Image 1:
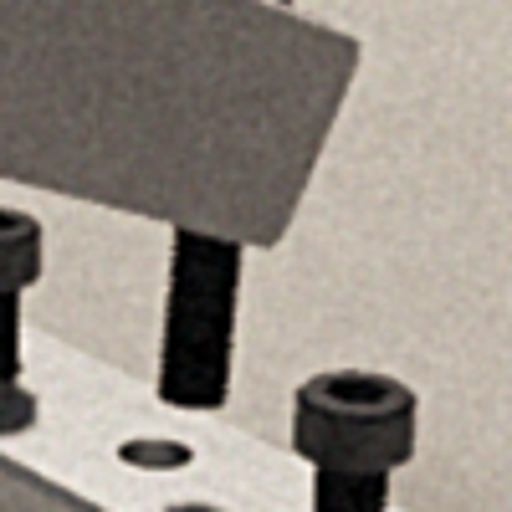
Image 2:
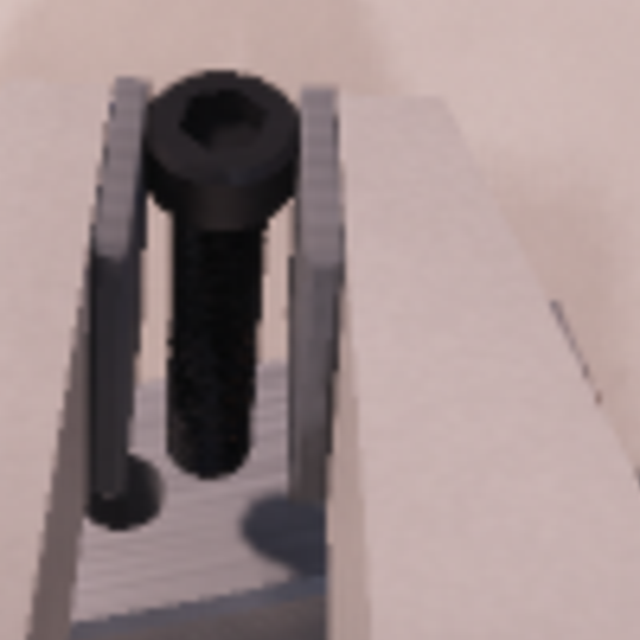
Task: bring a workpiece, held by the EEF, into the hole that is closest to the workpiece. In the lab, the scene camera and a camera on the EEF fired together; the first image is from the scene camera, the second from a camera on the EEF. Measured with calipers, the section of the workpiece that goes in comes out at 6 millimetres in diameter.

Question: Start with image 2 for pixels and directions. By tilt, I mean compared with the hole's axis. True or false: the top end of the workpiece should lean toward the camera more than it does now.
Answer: True
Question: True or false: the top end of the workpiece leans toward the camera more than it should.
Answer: False
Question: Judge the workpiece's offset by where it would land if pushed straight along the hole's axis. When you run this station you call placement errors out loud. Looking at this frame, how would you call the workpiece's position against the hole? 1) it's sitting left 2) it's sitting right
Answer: 2
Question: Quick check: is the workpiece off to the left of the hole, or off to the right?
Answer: It's off to the right.
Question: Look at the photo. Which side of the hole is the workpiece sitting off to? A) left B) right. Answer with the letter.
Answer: B
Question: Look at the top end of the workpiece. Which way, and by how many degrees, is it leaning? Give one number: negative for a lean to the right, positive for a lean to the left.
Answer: +3°
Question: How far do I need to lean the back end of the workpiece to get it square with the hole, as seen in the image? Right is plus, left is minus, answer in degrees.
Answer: 3°
